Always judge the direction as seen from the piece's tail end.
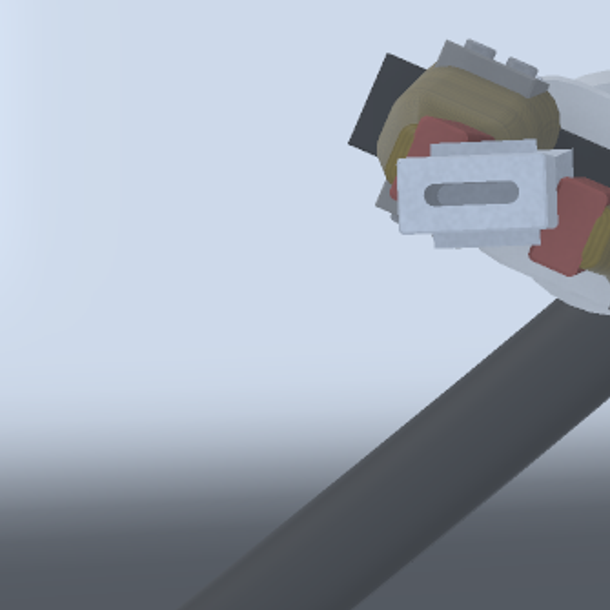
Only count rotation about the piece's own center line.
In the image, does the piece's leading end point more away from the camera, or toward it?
toward
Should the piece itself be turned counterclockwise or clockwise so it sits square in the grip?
counterclockwise
